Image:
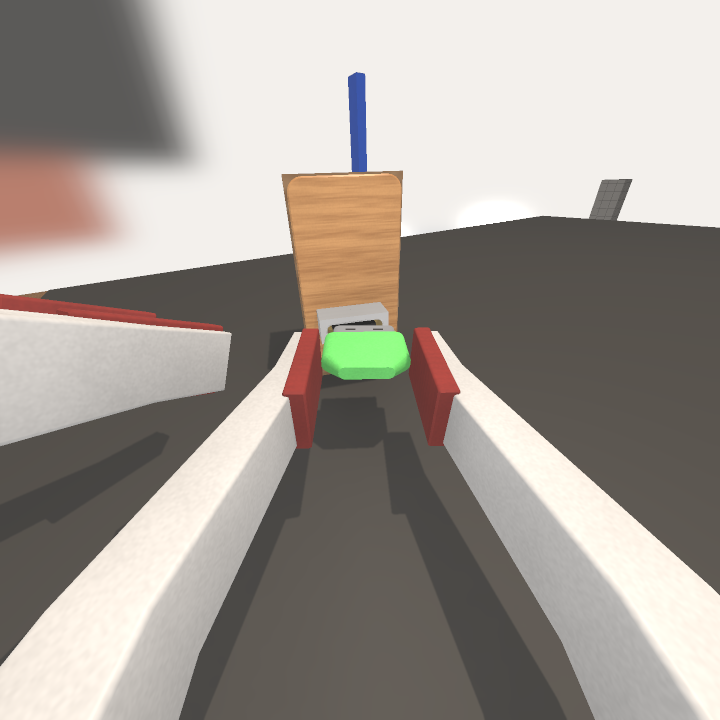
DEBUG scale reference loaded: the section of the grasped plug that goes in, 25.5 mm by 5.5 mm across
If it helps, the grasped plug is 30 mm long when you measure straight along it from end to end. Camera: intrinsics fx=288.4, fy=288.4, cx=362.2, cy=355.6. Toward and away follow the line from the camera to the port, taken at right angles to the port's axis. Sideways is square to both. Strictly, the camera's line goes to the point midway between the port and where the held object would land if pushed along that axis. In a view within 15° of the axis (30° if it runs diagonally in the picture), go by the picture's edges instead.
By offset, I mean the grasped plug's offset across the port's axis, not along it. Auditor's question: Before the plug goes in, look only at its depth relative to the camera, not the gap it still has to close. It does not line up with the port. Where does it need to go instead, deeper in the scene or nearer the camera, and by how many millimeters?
Deeper in the scene, 3.0 mm

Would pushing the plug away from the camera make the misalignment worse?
No

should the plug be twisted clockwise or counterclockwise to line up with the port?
counterclockwise

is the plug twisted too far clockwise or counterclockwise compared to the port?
clockwise

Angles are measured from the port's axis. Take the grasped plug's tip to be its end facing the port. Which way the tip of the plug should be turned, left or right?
It should be turned to the left.

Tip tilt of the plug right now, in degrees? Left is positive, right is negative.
-11°

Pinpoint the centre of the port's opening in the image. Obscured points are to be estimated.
(355, 328)

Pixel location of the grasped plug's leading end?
(363, 331)

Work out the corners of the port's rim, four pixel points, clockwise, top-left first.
(326, 325), (382, 318), (382, 330), (328, 337)

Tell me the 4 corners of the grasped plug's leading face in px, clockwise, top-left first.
(333, 325), (394, 325), (393, 336), (334, 336)

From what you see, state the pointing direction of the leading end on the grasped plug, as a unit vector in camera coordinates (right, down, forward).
[-0.03, -0.54, 0.84]

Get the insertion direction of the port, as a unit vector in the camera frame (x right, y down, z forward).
[-0.23, -0.50, 0.84]

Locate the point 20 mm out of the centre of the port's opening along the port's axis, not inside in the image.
(365, 348)

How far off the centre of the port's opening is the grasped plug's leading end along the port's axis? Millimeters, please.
11.7 mm

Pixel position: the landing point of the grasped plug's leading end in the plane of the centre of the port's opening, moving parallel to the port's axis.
(357, 320)
